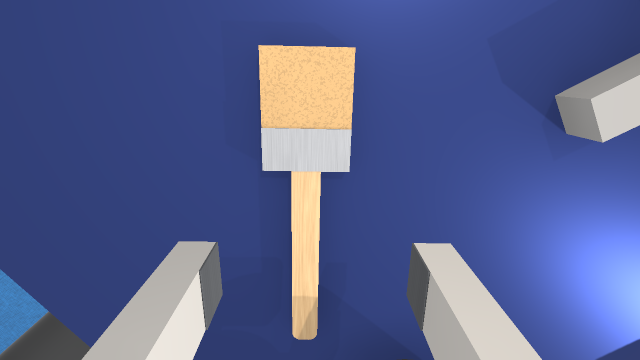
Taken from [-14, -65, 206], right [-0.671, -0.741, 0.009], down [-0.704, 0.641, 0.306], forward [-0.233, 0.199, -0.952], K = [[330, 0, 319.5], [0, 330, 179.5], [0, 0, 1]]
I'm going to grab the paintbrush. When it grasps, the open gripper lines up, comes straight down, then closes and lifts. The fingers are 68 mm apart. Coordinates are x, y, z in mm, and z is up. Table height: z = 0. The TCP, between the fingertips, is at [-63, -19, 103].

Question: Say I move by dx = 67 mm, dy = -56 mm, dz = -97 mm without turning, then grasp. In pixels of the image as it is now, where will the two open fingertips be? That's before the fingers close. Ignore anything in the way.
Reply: [248, 36] and [369, 37]

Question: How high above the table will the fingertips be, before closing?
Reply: 6 mm

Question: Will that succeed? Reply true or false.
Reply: true

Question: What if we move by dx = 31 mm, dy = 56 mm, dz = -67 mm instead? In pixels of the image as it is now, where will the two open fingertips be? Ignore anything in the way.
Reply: [144, 224] and [265, 225]

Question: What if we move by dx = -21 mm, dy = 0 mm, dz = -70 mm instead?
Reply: [280, 223] and [398, 224]

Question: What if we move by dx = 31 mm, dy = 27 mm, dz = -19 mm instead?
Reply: [132, 233] and [299, 235]

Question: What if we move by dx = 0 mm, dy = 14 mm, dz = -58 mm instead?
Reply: [232, 223] and [359, 224]

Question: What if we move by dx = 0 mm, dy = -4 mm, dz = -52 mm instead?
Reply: [254, 205] and [388, 207]

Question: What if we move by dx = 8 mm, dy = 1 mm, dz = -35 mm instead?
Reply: [227, 216] and [376, 217]
